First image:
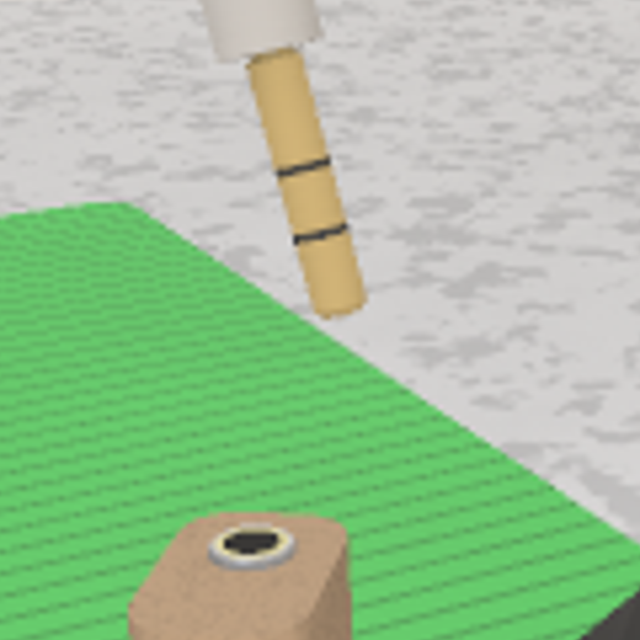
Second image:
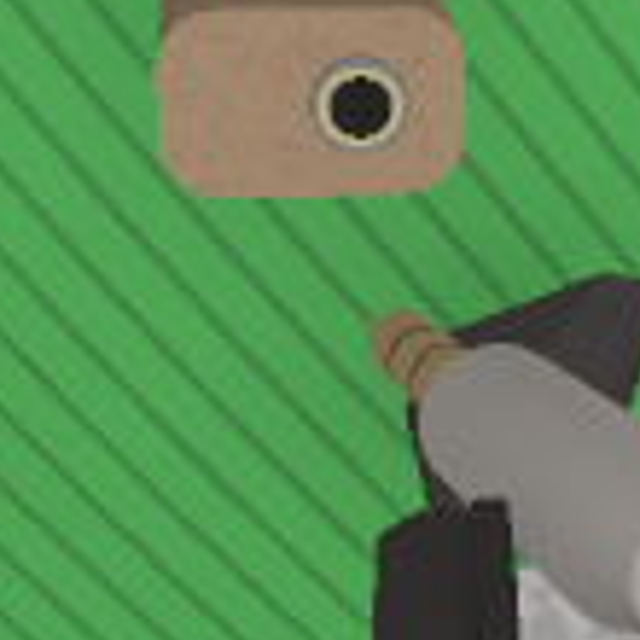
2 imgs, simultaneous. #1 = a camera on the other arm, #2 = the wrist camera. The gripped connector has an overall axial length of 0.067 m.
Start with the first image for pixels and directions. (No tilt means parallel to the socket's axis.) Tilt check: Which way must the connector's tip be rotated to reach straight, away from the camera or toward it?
The tip must be rotated 12.0° away from the camera.
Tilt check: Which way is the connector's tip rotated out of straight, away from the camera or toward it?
The tip is rotated 12.0° toward the camera.
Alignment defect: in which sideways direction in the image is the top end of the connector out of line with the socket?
Left
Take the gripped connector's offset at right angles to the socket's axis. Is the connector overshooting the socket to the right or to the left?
right
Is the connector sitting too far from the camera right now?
No
